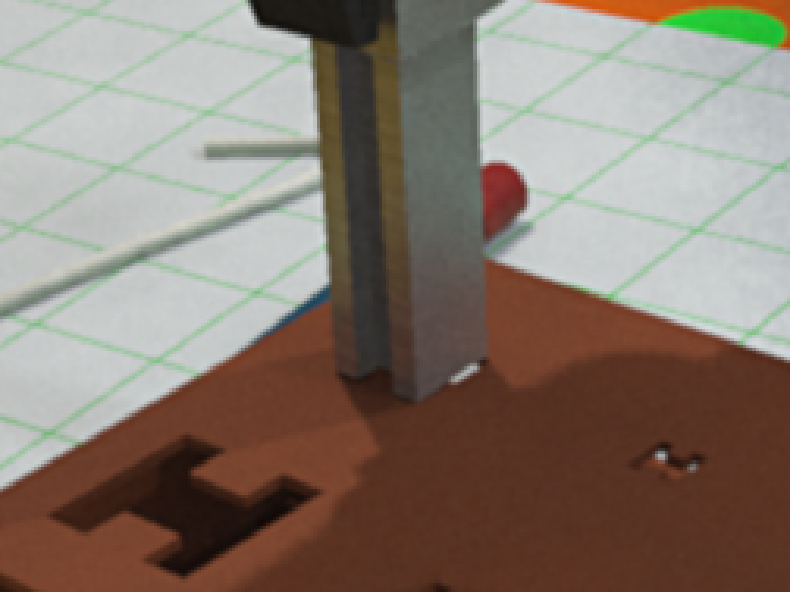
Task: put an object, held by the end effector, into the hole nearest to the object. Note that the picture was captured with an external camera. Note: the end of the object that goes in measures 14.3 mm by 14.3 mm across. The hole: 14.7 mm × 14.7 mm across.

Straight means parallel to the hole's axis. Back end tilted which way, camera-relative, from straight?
Toward the camera.
